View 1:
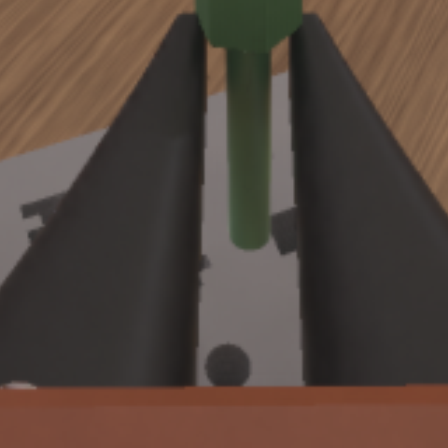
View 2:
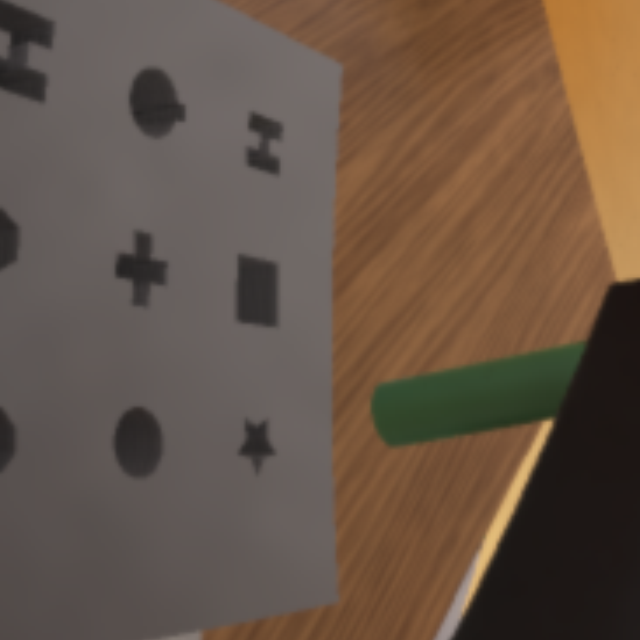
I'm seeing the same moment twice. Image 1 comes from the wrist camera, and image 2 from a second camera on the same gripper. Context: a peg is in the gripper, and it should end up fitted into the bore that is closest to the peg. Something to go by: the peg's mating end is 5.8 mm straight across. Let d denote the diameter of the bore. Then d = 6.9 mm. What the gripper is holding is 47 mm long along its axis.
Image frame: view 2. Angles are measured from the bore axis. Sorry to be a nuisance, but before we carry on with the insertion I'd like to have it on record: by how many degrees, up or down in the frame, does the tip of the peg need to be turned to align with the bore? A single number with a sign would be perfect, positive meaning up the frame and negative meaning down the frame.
+9°
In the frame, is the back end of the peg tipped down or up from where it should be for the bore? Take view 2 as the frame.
up
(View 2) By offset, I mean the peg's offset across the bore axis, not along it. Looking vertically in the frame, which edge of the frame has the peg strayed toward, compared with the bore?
The top edge
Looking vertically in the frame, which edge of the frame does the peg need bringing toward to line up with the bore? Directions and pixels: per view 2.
The bottom edge
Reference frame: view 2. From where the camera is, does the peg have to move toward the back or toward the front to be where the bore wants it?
front
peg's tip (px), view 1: x=249, y=233
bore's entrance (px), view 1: x=228, y=366
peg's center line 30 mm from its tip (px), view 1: x=248, y=63
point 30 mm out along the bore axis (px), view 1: x=237, y=250
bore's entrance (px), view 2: x=138, y=443
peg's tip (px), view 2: x=389, y=414
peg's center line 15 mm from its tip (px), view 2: x=543, y=385
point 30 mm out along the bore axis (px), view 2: x=389, y=448
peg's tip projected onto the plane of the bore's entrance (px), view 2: x=161, y=414
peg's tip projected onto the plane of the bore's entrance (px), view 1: x=240, y=341
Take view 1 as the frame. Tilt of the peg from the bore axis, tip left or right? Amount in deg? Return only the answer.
right, 4°
